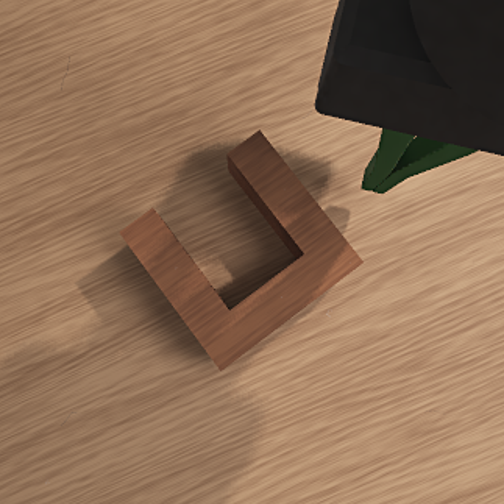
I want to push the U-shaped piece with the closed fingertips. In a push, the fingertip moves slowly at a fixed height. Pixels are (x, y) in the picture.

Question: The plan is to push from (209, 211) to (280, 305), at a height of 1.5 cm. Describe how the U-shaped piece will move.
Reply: It slides along with almost no turn.
